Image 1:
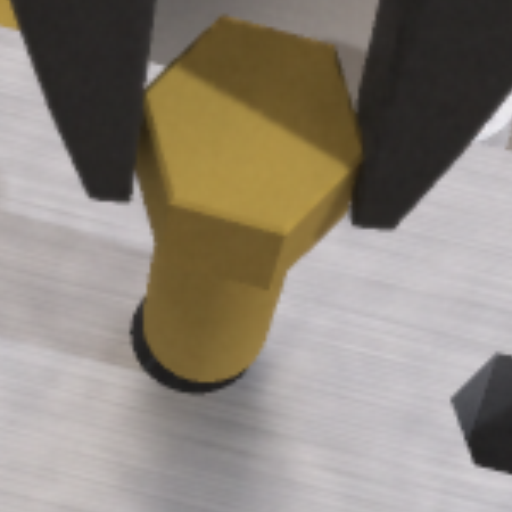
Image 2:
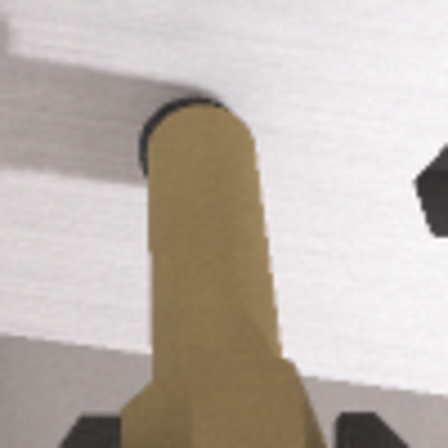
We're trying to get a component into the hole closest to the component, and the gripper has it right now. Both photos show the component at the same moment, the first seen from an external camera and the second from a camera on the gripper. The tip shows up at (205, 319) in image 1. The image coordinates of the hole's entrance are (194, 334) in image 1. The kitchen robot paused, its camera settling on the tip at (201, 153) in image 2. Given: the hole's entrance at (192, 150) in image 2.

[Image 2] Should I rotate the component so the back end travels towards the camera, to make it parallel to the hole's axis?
yes
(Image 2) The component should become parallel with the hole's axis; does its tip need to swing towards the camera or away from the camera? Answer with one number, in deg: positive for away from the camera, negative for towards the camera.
12.7
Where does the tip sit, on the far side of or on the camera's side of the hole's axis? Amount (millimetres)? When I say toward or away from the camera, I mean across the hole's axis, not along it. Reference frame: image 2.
0.3 mm to the camera's side
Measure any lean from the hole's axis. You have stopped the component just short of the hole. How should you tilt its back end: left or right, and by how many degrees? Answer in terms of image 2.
Right, 1.8°
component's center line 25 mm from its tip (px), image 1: (220, 256)
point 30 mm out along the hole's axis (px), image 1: (217, 193)
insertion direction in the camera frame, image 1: [-0.06, 0.57, 0.82]
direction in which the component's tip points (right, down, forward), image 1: [-0.04, 0.38, 0.92]
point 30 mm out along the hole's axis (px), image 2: (203, 236)
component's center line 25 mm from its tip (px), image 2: (210, 273)
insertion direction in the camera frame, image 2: [0.02, -0.38, 0.92]
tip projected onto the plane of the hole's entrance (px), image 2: (200, 146)
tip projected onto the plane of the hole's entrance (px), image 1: (203, 331)
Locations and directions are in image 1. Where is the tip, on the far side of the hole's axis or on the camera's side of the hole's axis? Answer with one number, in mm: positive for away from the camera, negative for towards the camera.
0.5
